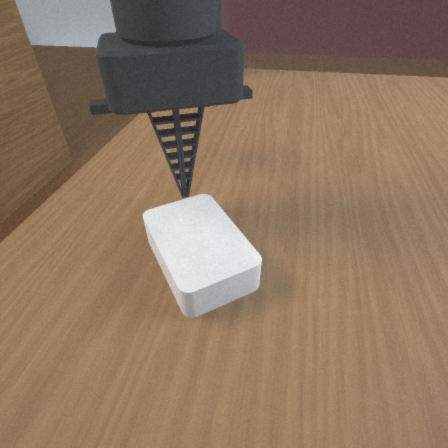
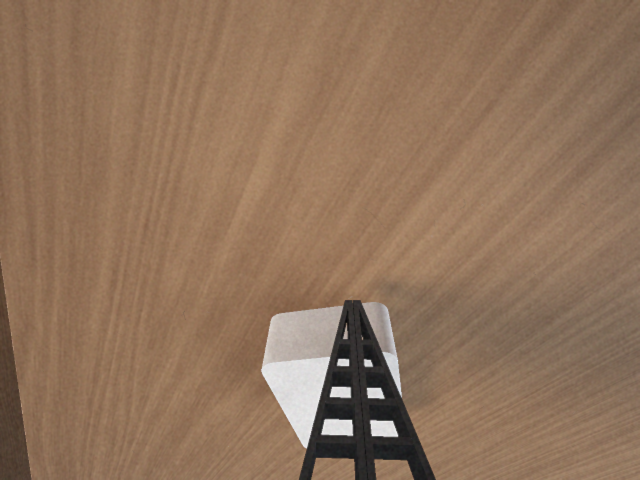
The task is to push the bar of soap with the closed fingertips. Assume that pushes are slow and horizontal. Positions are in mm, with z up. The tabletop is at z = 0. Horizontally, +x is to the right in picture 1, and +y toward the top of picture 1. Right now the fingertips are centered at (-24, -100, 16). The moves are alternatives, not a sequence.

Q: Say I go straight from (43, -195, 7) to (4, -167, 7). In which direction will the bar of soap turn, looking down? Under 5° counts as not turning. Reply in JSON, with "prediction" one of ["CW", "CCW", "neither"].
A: {"prediction": "neither"}

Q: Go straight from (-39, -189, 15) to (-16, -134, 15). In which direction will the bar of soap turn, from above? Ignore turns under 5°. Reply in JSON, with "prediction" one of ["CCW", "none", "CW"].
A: {"prediction": "CW"}

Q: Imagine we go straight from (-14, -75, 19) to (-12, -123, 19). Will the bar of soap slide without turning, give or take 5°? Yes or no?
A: Yes

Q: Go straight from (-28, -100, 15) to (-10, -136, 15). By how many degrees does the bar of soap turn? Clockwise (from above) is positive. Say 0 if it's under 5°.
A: 11

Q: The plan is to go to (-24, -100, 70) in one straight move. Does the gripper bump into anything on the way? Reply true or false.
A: false

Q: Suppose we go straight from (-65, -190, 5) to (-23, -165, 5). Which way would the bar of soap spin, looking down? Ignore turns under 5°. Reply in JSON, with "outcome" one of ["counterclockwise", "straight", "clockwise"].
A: {"outcome": "straight"}

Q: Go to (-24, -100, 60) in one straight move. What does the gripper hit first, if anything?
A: Nothing

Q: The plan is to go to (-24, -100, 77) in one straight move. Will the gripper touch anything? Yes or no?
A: No
